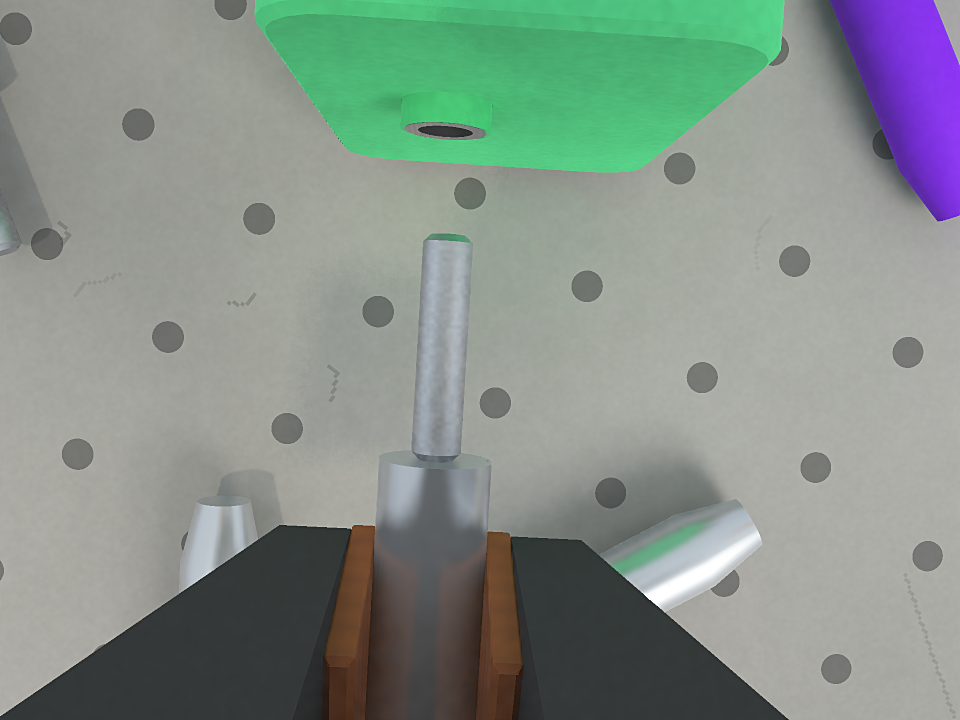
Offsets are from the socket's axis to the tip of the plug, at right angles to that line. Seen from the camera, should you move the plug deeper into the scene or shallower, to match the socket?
Deeper
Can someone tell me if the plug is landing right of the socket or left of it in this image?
It's landing right of it.
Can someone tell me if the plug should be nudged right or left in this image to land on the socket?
It should be nudged left.
